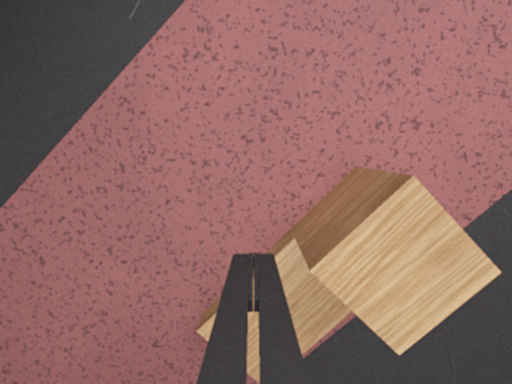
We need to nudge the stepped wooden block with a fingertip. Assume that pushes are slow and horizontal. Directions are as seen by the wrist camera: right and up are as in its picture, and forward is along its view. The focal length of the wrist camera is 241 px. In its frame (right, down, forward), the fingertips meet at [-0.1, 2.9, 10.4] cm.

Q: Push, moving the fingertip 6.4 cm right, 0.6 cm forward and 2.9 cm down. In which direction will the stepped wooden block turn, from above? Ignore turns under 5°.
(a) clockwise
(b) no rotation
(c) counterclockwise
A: b

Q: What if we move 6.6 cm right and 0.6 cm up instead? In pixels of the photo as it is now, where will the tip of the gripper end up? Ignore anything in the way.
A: [405, 244]

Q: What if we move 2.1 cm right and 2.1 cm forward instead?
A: [293, 247]

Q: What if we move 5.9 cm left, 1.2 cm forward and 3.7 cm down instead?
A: [130, 328]

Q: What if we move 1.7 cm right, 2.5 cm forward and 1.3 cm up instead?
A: [285, 221]

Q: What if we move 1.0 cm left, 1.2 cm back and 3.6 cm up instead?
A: [226, 172]

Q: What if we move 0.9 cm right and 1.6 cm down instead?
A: [273, 294]

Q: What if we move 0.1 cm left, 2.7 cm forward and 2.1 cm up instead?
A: [252, 205]
